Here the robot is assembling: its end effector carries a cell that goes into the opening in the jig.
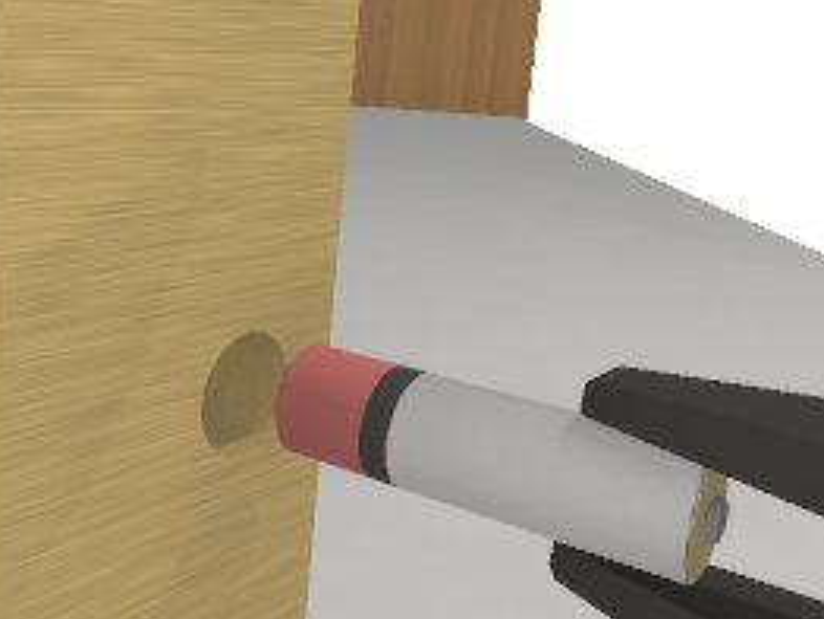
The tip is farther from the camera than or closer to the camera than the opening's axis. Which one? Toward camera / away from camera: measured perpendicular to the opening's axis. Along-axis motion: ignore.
Farther
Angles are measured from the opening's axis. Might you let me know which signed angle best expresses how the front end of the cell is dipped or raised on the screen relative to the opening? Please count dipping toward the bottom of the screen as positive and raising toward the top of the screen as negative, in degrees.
+2°
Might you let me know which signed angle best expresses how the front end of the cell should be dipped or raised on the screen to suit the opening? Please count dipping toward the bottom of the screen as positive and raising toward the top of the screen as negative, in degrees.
-2°
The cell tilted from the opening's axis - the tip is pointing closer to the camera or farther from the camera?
Closer
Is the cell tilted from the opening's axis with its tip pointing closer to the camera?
Yes
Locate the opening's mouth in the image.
(245, 393)
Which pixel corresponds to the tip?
(305, 397)
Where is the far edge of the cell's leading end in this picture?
(330, 406)
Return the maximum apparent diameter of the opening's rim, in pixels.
129 px
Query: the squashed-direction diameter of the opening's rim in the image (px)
78 px
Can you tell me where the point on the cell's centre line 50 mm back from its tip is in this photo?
(709, 518)
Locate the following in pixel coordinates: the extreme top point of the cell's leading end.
(321, 344)
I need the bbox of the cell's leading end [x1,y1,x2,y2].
[272, 343, 335, 451]
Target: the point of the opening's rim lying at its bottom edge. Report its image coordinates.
(224, 455)
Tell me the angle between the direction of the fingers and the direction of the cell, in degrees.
4°
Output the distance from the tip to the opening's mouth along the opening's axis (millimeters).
4.9 mm
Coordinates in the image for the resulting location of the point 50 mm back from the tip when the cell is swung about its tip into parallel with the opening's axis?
(696, 531)
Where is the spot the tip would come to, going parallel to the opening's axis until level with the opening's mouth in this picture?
(276, 387)
